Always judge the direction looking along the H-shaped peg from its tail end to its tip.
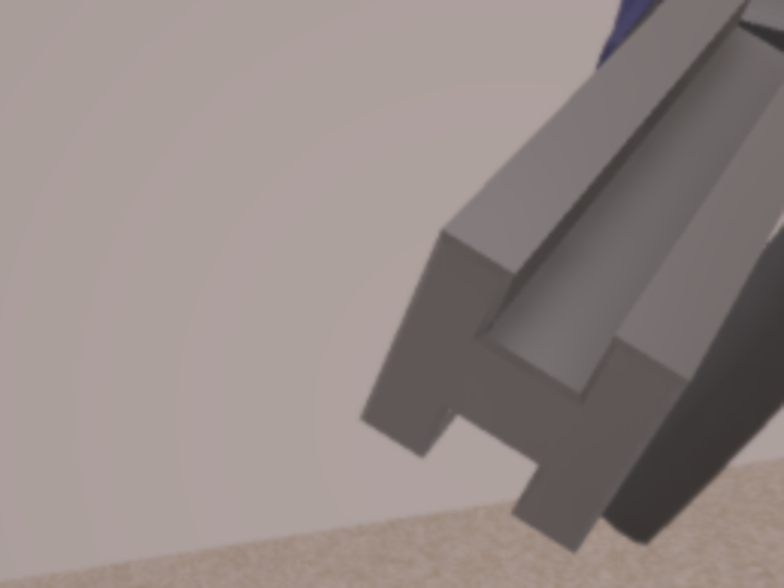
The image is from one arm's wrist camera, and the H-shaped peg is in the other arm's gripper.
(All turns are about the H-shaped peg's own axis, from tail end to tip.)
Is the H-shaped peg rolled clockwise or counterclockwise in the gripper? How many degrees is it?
14 degrees counterclockwise
